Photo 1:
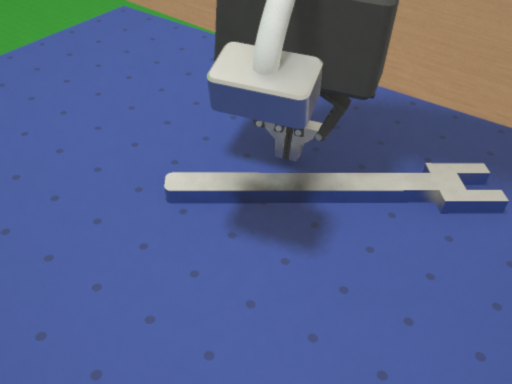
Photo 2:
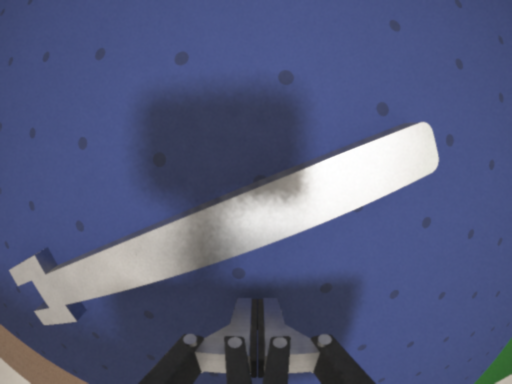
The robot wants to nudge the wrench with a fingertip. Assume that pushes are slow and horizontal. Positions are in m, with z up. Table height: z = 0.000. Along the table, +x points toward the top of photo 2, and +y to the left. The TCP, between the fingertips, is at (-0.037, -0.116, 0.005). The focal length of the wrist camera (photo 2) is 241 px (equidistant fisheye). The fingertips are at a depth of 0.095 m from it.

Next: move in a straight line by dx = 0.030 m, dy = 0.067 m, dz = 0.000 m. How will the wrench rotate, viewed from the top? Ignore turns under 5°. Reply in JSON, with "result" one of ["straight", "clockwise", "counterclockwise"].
{"result": "straight"}

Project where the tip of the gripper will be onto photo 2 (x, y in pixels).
(102, 241)
